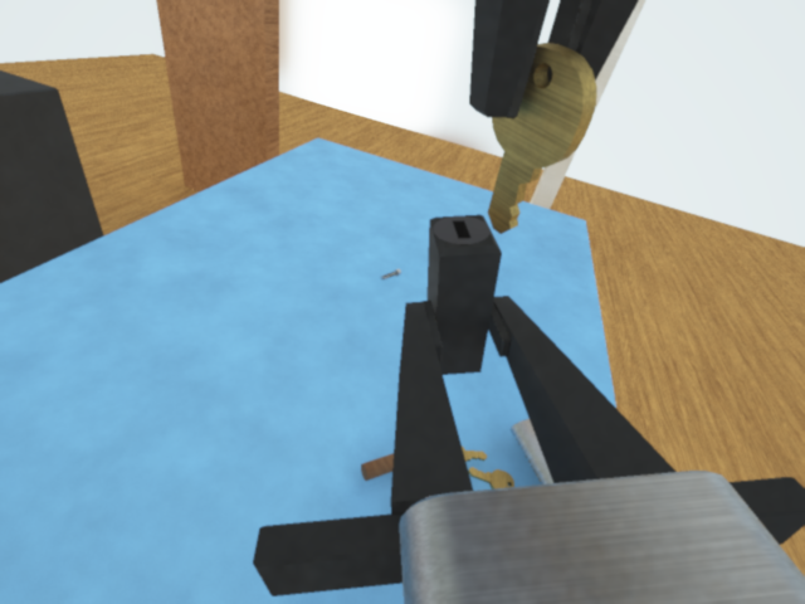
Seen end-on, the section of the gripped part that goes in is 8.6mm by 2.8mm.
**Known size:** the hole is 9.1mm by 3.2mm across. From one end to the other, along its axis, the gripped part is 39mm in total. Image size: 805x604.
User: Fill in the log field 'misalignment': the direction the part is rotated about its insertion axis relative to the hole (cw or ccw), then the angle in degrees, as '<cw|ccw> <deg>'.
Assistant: ccw 32.1

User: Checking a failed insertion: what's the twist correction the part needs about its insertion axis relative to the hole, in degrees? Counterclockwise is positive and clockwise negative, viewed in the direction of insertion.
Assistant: -32.1°

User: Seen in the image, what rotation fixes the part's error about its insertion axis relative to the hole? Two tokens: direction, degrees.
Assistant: clockwise 32.1

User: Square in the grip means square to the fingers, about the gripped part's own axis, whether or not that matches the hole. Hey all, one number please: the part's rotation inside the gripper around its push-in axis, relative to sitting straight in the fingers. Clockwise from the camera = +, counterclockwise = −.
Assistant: -18.1°

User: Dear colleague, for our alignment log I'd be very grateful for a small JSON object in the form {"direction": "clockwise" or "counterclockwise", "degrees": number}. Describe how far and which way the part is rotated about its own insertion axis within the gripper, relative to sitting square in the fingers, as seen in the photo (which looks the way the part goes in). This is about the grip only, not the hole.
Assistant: {"direction": "counterclockwise", "degrees": 18.1}

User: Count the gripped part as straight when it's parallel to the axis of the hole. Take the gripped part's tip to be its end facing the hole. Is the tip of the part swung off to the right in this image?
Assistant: No.

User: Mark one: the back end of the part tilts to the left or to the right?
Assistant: right

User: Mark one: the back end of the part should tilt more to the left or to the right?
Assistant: left

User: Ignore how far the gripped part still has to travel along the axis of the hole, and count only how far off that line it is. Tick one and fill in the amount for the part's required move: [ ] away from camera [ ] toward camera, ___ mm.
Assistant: Away from camera, 1 mm

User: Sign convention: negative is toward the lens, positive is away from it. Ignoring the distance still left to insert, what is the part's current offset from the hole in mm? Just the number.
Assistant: -1

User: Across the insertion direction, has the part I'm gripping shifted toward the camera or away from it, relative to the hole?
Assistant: It has shifted toward the camera.

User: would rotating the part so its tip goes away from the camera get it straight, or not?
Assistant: no

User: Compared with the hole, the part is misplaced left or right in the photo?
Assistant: Right
